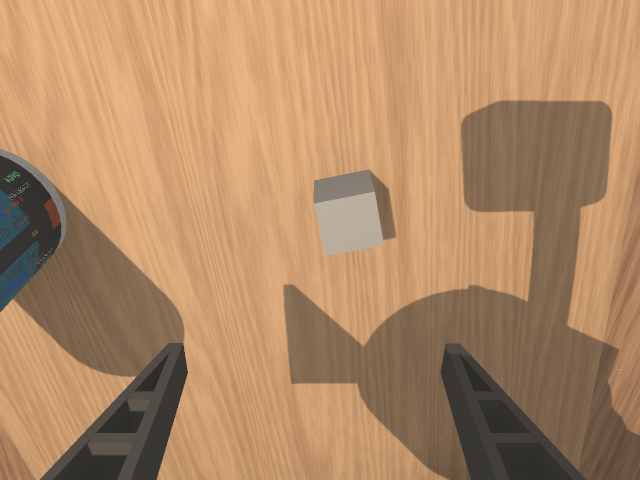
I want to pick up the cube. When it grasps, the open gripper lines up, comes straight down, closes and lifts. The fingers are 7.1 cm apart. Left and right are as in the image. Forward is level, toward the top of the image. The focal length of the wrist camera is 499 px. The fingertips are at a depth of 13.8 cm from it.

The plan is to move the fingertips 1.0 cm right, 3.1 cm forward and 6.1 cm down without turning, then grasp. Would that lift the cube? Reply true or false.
false

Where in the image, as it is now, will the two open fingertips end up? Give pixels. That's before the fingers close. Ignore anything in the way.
(241, 171) and (442, 172)

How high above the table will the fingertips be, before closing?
1.4 cm

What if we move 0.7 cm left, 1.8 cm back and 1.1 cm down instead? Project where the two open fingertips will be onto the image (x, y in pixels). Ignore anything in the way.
(178, 378) and (405, 378)

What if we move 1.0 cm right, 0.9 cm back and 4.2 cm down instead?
(243, 297) and (440, 297)

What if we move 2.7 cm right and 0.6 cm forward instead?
(282, 340) and (543, 341)
